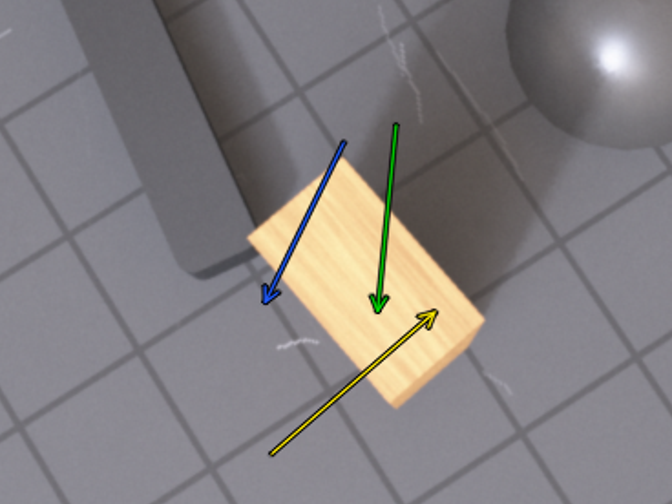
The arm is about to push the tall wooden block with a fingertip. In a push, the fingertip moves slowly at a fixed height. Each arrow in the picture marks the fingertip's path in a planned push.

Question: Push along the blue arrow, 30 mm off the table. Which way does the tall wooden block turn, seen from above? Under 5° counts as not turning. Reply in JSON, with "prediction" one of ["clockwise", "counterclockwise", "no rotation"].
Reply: {"prediction": "counterclockwise"}
